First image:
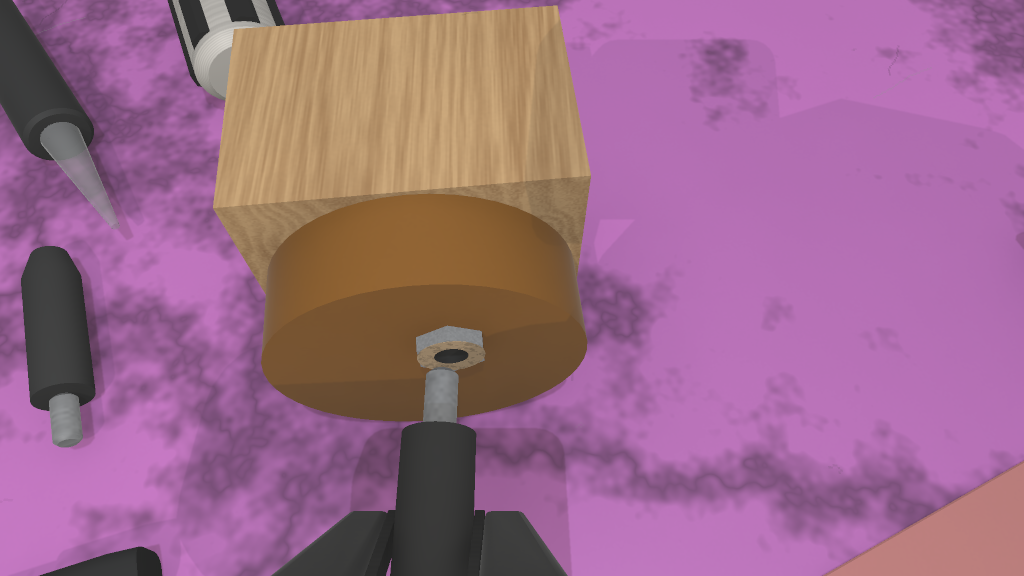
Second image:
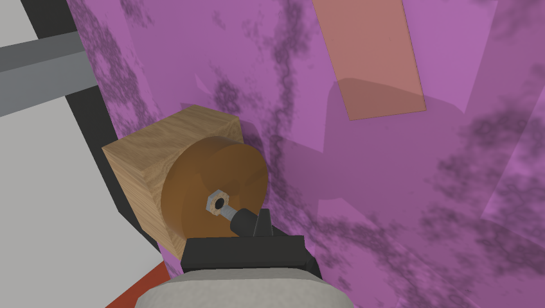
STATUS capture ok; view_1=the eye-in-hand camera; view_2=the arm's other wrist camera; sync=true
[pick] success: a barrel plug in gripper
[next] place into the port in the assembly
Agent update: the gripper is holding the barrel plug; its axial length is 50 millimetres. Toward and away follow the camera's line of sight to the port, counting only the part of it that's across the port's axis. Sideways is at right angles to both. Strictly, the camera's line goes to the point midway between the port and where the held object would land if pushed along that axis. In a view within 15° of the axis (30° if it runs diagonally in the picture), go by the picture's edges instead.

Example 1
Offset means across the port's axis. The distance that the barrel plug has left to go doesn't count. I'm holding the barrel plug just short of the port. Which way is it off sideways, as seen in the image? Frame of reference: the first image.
Left.
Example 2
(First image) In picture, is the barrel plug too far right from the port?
No
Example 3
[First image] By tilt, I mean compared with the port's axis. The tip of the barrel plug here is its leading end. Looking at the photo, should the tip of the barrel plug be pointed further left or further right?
It should be pointed further left.
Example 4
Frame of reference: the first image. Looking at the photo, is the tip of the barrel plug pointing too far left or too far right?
It's pointing too far right.
